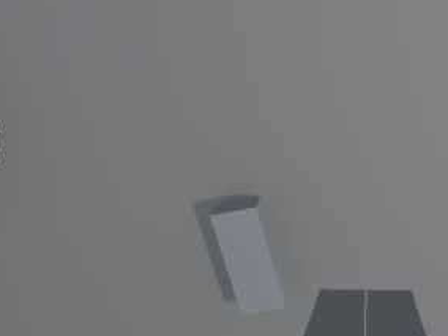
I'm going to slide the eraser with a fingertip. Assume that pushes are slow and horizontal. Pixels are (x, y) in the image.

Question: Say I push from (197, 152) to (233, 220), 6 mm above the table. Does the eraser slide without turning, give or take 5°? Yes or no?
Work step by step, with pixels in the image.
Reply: In the image, it goes mostly down.
The center of mass is at (250, 256).
The push's line passes through the center of mass.
Pushing down, through the center of mass, slides it with almost no turn.
Answer: Yes
